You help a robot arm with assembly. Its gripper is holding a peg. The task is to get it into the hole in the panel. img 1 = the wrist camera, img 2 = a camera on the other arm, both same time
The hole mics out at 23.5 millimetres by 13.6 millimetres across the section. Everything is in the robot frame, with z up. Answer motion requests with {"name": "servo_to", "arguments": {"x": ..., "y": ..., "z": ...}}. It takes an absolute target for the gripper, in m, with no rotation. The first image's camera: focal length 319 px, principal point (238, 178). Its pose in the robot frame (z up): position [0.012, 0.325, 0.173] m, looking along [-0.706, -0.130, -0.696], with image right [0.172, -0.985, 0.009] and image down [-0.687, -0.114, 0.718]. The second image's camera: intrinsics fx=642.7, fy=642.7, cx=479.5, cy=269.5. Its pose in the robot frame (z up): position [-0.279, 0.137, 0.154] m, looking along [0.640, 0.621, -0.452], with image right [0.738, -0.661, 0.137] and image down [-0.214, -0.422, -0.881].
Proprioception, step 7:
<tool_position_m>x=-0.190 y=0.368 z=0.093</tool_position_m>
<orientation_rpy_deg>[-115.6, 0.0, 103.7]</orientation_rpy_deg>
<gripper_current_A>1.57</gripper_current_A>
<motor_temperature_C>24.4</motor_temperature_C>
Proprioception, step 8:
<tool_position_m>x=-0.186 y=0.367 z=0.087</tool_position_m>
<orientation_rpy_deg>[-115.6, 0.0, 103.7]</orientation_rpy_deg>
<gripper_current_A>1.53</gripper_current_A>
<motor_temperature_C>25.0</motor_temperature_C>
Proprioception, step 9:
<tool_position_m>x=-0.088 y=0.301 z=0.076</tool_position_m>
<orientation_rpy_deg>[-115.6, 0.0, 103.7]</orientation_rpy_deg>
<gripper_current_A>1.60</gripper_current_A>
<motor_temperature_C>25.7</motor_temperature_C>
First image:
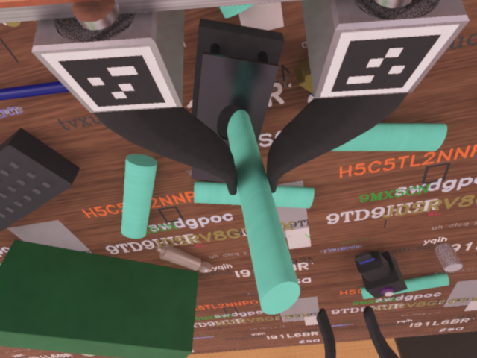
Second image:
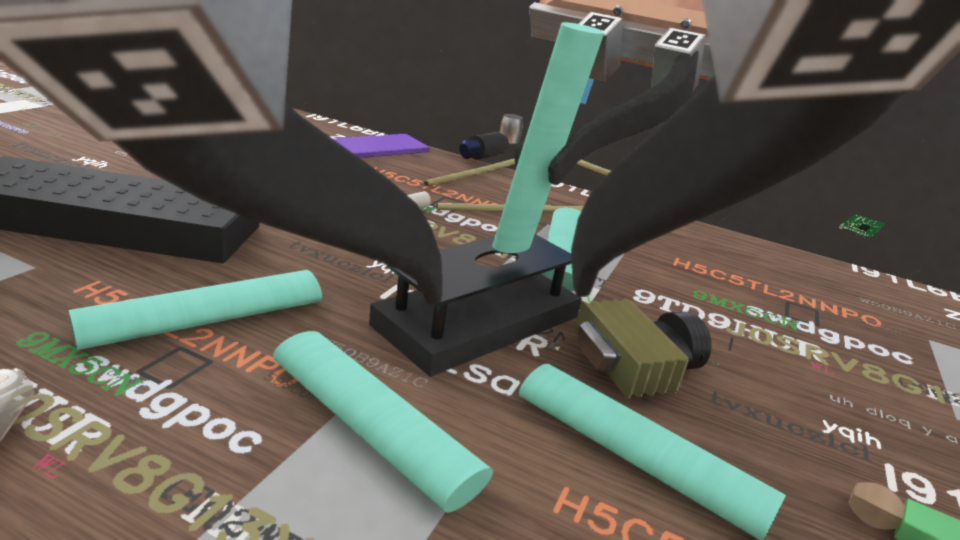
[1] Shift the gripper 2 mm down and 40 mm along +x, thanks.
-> {"name": "servo_to", "arguments": {"x": -0.048, "y": 0.301, "z": 0.074}}
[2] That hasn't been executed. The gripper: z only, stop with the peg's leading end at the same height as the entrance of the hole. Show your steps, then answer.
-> Now at x=-0.088 y=0.301 z=0.076
Move by x=0.000 y=0.000 z=-0.008
x: -0.088 + 0.000 = -0.088
y: 0.301 + 0.000 = 0.301
z: 0.076 - 0.008 = 0.068
Answer: {"name": "servo_to", "arguments": {"x": -0.088, "y": 0.301, "z": 0.068}}
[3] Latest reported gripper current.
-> 1.60 A
